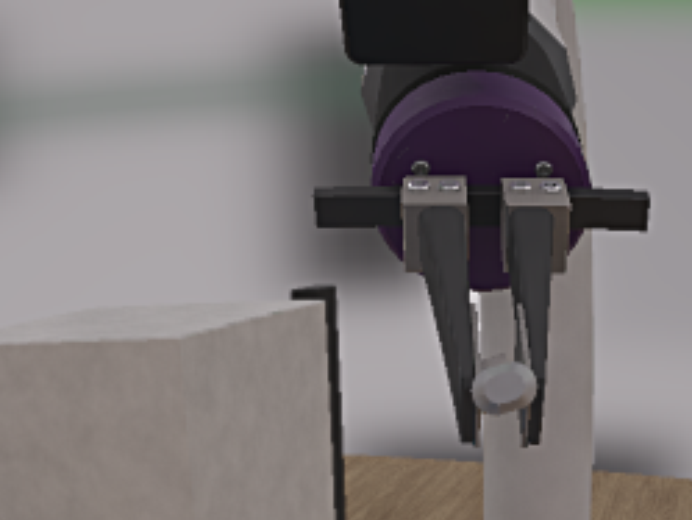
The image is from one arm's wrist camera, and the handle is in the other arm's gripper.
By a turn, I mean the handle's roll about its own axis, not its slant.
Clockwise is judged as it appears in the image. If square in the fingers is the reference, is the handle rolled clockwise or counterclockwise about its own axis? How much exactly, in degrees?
counterclockwise, 17.8°
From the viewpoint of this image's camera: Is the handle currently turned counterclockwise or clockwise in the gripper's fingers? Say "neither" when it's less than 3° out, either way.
counterclockwise
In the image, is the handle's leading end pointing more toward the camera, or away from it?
toward
